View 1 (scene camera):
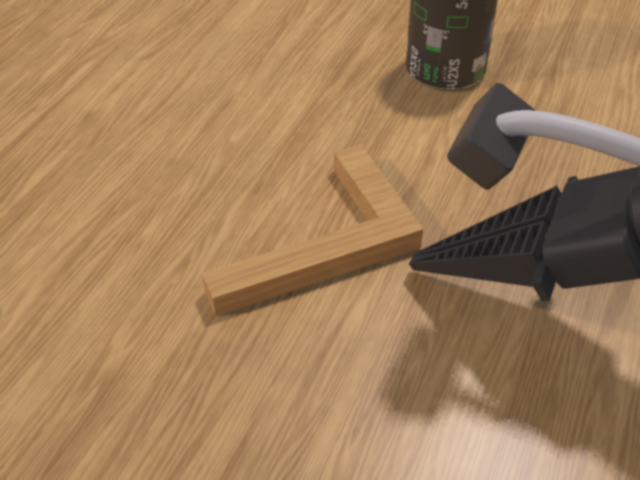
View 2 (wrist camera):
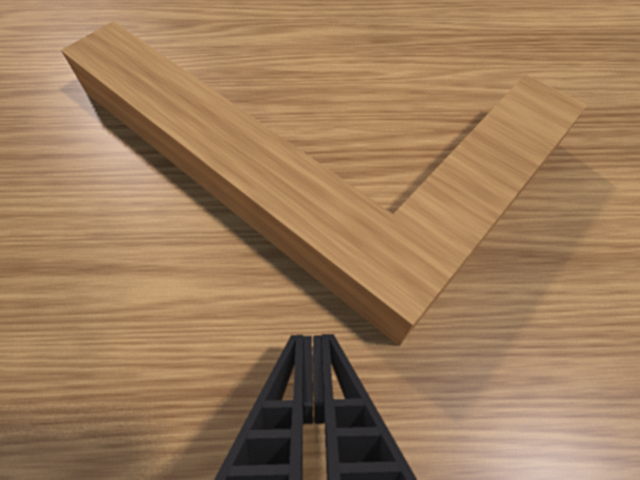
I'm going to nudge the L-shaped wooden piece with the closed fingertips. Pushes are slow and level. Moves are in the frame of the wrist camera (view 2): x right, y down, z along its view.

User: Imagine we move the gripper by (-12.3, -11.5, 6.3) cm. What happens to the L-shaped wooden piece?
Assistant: It slides along with almost no turn.

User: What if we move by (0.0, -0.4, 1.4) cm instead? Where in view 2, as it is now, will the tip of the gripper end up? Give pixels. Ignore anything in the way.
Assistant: (313, 317)

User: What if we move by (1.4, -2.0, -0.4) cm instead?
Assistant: (366, 269)

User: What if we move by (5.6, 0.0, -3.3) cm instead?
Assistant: (608, 386)
